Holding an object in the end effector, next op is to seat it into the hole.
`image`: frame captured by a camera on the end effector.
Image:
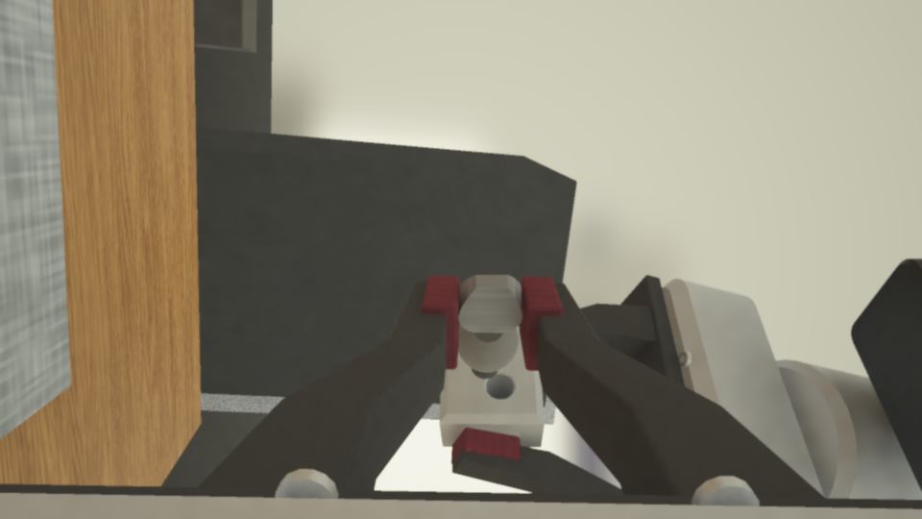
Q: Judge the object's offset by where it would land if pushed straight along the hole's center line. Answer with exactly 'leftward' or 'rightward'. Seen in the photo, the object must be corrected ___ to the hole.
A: rightward

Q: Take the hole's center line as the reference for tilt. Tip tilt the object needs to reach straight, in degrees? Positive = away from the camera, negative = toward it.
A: -15°

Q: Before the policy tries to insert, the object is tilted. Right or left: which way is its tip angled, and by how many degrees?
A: Left, 2 degrees

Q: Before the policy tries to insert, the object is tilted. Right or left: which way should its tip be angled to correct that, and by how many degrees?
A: Right, 2 degrees

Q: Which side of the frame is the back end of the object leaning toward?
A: Right
